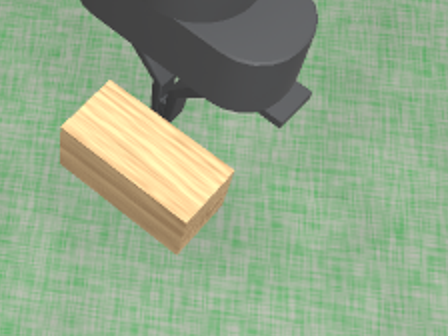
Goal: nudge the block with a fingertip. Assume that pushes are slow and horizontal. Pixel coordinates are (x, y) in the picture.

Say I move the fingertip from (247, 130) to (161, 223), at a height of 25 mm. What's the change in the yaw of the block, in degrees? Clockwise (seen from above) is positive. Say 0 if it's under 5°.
49
